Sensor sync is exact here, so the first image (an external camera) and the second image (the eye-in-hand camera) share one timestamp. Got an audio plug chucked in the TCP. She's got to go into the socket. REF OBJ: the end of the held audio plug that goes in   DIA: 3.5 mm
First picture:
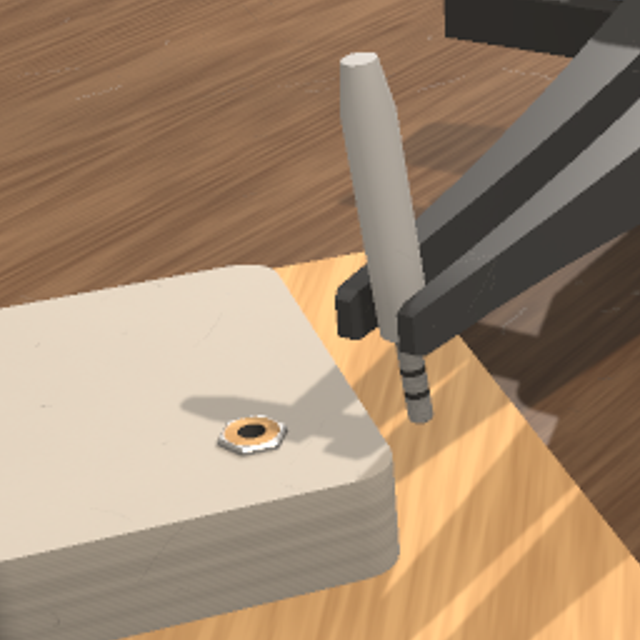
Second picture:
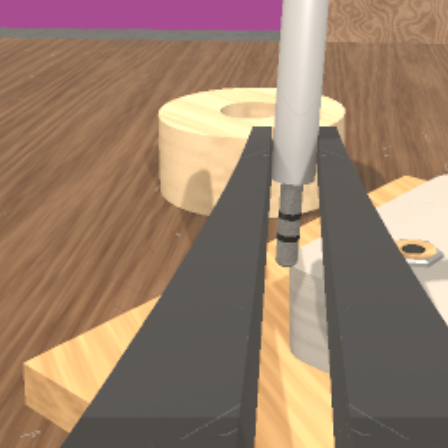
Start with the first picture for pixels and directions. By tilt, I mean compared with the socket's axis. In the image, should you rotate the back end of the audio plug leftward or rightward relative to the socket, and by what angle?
Rightward, 5°
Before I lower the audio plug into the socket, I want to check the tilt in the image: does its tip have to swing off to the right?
No
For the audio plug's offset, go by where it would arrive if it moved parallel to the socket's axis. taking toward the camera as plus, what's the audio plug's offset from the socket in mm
+4.7 mm
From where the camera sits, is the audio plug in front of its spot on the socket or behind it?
in front
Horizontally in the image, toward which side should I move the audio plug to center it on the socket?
The left.
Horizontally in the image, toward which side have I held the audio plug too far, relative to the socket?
The right.
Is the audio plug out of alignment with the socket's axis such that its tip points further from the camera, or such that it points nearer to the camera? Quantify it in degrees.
0°
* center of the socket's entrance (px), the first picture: (251, 431)
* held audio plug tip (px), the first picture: (421, 419)
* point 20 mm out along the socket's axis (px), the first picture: (235, 301)
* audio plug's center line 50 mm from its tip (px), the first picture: (360, 70)
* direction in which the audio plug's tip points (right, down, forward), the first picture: [0.12, 0.82, 0.56]
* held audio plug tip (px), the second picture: (286, 264)
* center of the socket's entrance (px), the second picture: (413, 249)
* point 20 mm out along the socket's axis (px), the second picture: (416, 136)
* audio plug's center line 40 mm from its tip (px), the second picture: (305, 12)
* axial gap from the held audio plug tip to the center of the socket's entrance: 2.2 mm
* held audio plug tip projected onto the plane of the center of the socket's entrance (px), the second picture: (286, 277)
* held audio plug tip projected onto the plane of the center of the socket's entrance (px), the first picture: (422, 433)
